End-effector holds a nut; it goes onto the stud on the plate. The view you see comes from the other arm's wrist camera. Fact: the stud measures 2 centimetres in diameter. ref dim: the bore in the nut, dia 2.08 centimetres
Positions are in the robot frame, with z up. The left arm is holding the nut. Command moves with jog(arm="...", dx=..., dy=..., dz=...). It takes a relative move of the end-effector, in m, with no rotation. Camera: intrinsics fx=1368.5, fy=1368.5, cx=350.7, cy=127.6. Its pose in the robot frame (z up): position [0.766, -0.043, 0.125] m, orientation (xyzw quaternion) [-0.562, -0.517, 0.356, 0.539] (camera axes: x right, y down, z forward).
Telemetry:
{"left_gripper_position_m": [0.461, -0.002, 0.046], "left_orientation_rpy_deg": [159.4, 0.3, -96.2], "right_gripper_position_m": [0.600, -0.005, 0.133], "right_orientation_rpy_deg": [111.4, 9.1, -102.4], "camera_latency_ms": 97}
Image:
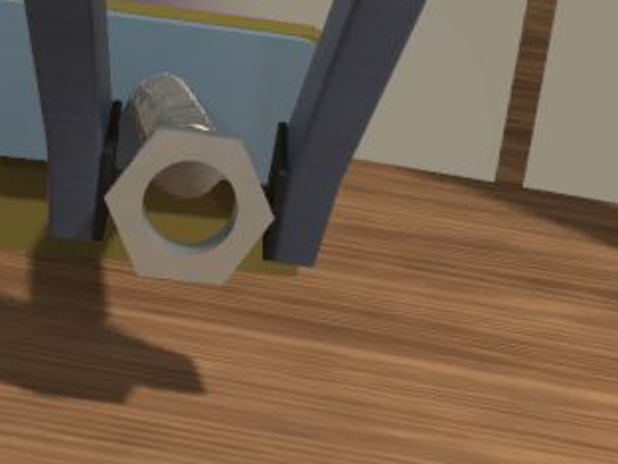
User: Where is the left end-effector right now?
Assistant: [0.461, -0.002, 0.046]
